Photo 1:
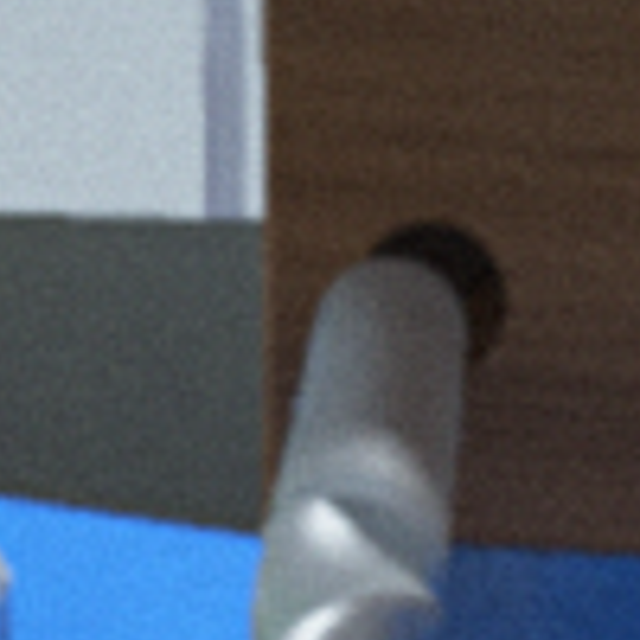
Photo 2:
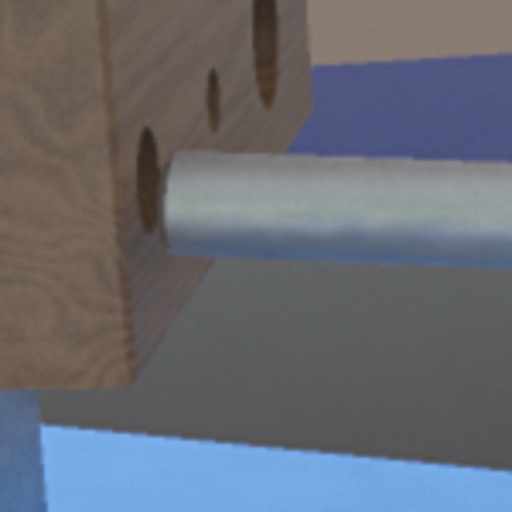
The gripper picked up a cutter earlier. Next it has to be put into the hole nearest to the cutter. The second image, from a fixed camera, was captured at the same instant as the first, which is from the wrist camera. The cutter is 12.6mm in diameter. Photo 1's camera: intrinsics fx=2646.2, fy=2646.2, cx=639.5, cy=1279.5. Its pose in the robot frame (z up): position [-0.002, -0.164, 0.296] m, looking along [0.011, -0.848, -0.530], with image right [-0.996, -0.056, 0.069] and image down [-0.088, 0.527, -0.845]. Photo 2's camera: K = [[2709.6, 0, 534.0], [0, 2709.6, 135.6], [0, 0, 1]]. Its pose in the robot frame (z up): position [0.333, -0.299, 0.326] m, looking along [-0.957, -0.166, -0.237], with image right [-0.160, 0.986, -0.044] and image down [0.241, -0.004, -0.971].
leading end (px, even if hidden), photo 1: [392, 330]
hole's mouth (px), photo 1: [432, 300]
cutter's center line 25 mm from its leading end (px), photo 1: [377, 424]
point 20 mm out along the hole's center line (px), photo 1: [423, 356]
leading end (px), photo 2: [166, 203]
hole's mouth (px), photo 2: [148, 180]
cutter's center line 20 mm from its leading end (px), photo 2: [330, 209]
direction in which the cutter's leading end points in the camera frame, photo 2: [-1.00, -0.03, 0.07]
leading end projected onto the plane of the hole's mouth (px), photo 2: [144, 203]
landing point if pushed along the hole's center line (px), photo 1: [394, 323]
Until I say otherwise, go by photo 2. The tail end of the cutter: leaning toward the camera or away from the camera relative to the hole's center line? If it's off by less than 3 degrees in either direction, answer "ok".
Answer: ok
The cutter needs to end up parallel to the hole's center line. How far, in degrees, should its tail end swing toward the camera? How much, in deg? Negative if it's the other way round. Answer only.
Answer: 1
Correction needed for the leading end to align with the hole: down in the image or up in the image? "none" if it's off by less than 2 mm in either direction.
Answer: up
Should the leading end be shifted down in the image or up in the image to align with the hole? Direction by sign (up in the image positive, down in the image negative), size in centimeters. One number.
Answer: 0.28
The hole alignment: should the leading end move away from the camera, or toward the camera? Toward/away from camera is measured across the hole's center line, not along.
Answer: away
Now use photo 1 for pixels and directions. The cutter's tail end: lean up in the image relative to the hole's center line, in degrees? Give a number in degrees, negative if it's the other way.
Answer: -4
